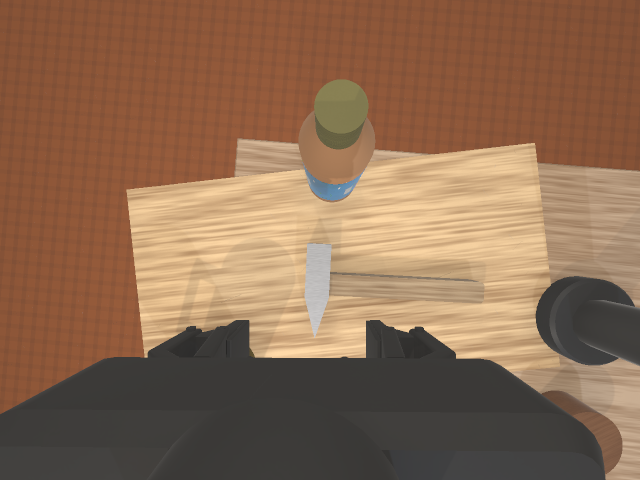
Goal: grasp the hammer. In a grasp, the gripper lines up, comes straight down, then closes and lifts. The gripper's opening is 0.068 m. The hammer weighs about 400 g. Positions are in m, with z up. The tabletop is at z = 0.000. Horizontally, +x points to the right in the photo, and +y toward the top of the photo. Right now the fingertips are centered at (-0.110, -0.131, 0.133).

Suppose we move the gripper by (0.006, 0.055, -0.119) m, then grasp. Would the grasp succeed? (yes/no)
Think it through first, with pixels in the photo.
Open fingertips: (288, 243) and (352, 243)
Their height above the table: 0.014 m
Way in: clear.
The fingers overlap it by 0.011 m from their tips.
Width at the pads: 0.024 m
Once gripped, the pads press on it head-on.
Weight: about 400 g
Center of mass: (326, 280), 0.037 m horizontally from the middle of where it's gripped
The pads can hold that.
Answer: yes

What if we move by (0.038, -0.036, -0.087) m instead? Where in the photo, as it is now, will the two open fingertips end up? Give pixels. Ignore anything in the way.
(317, 340) and (390, 340)

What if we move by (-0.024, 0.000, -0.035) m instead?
(230, 320) and (323, 320)

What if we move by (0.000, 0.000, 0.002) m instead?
(248, 340) and (366, 340)

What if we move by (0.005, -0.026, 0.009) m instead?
(254, 392) and (377, 393)
